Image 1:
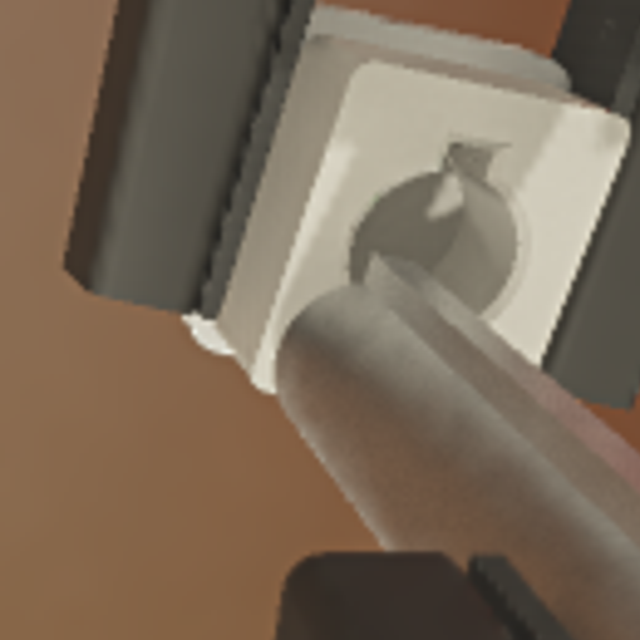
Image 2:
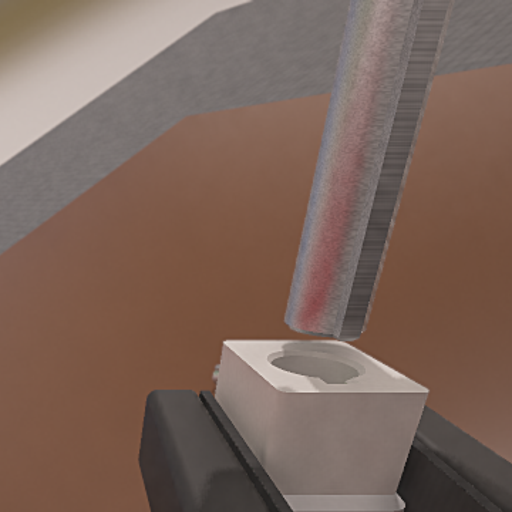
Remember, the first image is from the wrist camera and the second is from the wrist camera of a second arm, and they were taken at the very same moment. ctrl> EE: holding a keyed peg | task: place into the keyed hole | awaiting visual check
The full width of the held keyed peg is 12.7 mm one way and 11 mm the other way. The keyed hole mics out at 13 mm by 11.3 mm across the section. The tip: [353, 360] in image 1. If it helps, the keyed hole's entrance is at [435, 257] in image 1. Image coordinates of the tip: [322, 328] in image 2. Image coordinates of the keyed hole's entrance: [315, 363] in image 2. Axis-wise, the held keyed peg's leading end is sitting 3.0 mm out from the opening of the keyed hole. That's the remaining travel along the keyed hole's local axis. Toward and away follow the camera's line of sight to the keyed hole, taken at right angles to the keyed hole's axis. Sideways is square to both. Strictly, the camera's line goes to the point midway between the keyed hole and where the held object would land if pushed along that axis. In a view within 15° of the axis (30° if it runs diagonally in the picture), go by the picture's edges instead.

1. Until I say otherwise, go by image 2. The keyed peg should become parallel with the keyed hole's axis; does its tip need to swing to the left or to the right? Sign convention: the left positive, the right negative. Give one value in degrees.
-0.1
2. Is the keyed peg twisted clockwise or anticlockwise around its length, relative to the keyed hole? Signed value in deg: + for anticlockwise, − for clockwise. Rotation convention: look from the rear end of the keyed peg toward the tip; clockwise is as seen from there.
0.0
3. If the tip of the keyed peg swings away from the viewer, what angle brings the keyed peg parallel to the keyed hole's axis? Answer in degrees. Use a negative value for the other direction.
0.2
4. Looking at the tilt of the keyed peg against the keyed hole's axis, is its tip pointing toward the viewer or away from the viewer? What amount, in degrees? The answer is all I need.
0.2° toward
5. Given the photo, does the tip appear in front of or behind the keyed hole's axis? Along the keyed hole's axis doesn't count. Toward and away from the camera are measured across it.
Behind
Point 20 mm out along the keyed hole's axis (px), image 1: [528, 332]
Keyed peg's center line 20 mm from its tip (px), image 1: [433, 450]
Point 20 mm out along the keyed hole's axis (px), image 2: [351, 211]
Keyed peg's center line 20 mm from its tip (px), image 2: [357, 182]
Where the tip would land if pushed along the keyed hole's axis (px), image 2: [318, 348]
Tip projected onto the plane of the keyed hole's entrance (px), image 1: [343, 349]
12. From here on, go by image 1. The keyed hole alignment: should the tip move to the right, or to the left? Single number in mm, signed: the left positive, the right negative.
-5.2
